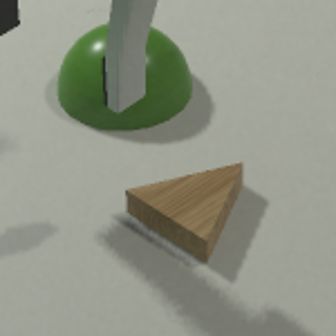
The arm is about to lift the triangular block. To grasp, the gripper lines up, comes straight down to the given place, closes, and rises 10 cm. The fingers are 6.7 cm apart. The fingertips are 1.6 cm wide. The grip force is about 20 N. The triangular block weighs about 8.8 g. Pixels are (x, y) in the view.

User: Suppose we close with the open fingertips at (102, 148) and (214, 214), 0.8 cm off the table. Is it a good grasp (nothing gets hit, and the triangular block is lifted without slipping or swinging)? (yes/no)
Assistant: no
